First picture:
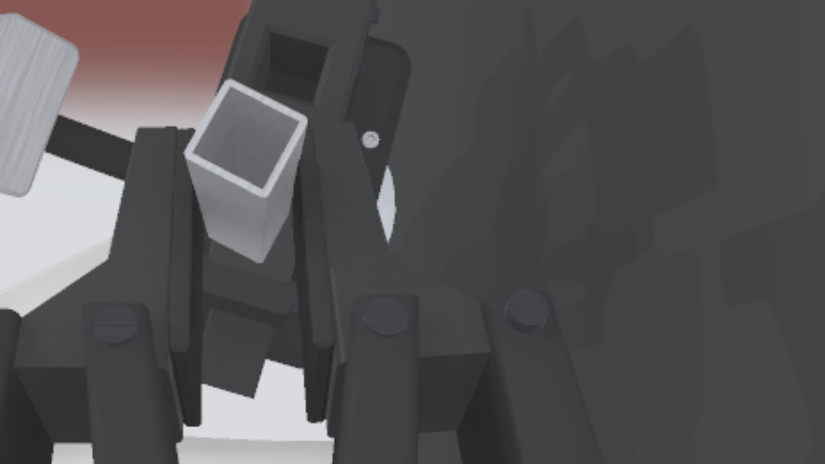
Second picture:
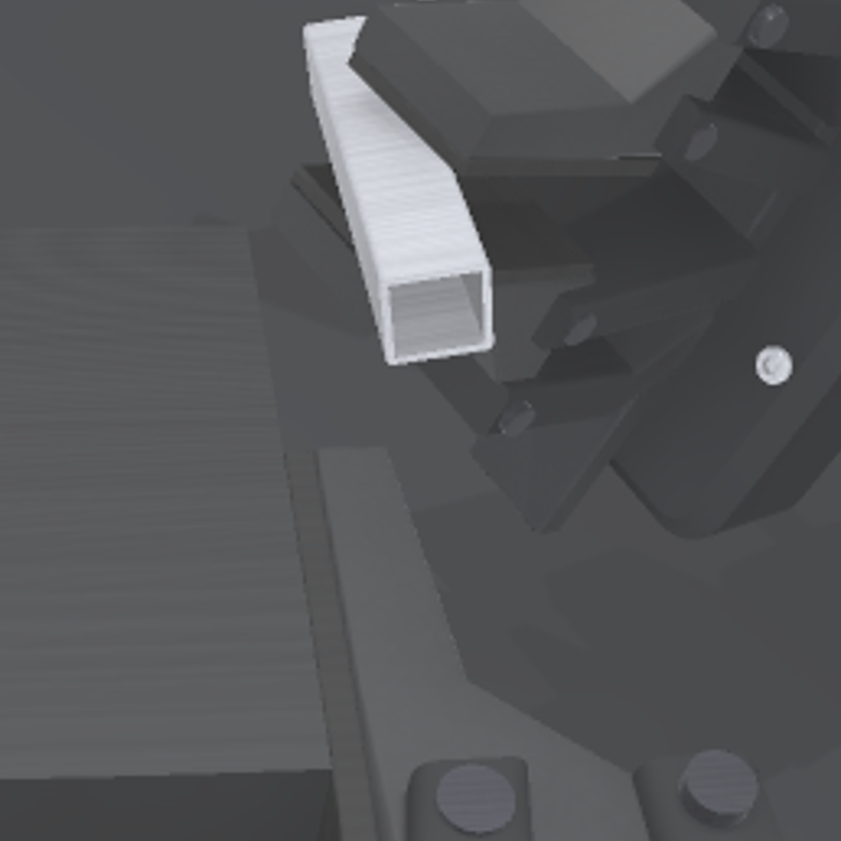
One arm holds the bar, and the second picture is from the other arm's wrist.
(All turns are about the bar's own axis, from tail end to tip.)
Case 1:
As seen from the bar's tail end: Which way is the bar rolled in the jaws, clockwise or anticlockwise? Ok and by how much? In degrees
30° clockwise

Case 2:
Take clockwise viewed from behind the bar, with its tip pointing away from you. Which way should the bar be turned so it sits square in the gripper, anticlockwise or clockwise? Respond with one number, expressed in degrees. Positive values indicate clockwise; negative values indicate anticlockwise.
-30

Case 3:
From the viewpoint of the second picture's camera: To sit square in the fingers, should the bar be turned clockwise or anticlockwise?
Clockwise

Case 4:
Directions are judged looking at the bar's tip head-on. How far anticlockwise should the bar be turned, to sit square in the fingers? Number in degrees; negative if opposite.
-30
